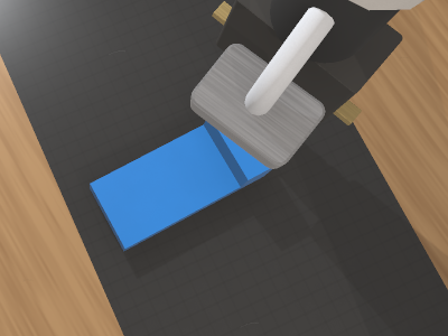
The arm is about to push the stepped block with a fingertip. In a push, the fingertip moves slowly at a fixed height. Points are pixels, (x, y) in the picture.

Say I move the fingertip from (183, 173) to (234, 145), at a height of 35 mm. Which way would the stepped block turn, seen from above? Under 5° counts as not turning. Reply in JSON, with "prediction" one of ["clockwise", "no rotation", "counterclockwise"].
{"prediction": "no rotation"}
